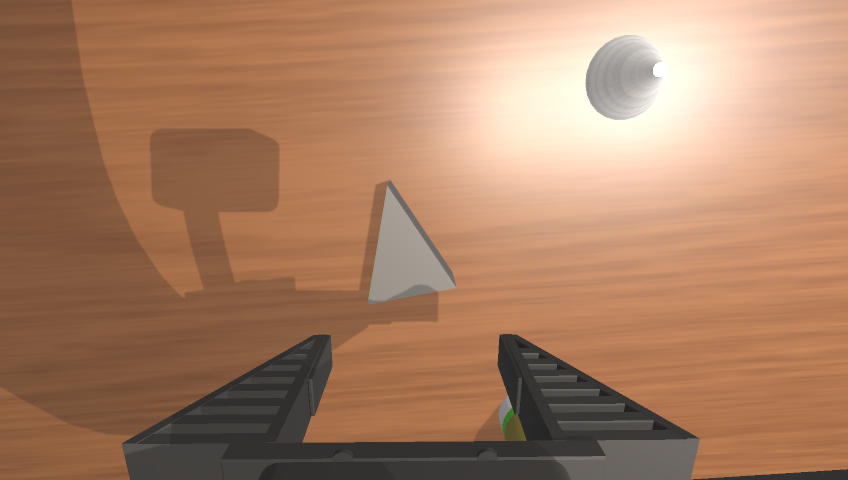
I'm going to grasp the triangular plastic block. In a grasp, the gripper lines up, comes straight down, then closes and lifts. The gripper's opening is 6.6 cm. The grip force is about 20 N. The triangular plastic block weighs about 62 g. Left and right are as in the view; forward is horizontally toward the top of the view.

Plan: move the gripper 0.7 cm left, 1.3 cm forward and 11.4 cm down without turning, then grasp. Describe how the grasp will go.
It's held firmly, and lifts cleanly.

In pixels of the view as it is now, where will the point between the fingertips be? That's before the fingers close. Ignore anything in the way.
(405, 242)

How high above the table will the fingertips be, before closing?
2.1 cm
